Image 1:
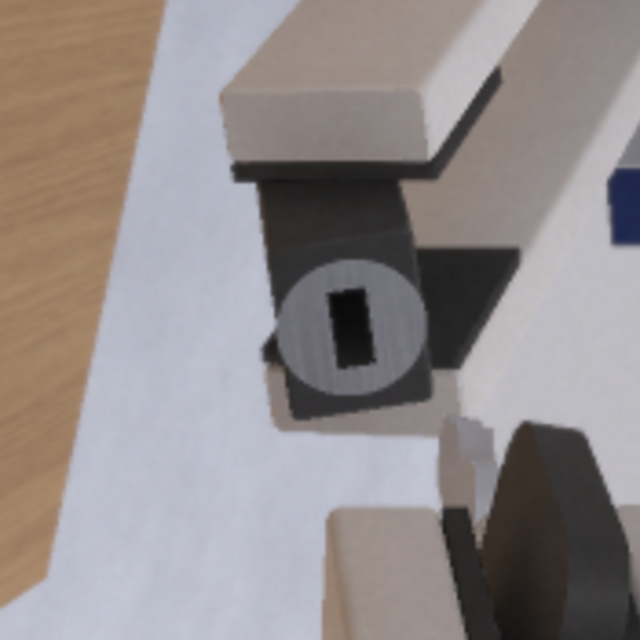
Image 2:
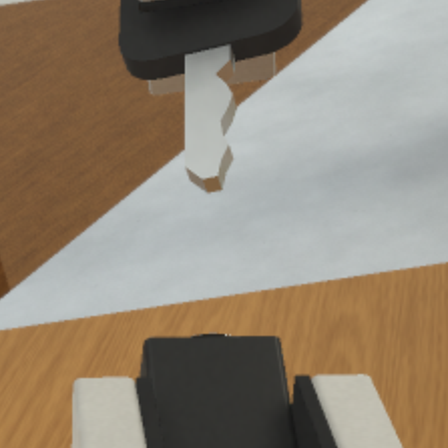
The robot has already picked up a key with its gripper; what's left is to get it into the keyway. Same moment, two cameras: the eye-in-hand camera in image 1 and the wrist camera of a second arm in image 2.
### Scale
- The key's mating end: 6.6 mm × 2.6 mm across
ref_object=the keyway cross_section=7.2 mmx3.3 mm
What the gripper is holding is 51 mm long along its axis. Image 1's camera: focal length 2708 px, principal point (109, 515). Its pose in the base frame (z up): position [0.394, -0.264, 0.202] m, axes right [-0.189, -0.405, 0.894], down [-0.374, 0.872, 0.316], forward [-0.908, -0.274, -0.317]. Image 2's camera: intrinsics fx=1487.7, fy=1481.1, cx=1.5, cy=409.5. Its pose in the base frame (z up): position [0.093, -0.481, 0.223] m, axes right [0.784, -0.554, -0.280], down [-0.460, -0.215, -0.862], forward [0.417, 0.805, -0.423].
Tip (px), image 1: (459, 428)
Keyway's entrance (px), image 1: (351, 328)
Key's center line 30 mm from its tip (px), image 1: (509, 607)
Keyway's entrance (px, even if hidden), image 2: (206, 366)
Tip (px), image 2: (212, 184)
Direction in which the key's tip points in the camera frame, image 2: [-0.07, 0.80, -0.60]
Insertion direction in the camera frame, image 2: [0.01, 0.80, -0.60]
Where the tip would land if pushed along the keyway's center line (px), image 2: (233, 332)
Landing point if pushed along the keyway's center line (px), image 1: (424, 289)
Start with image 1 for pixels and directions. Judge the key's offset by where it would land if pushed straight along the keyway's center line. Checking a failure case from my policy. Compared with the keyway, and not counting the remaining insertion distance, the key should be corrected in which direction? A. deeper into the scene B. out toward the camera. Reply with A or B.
A
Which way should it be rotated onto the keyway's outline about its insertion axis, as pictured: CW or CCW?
CCW
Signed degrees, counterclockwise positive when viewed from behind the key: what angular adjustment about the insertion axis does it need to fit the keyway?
+20
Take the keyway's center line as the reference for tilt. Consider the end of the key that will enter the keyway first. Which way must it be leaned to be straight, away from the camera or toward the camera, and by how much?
Toward the camera, 5°
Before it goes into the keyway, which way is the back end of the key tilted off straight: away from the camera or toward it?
The back end is tilted 5° toward the camera.
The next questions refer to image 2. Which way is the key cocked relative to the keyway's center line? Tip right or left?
Left
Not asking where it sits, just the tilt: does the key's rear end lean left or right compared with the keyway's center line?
Right
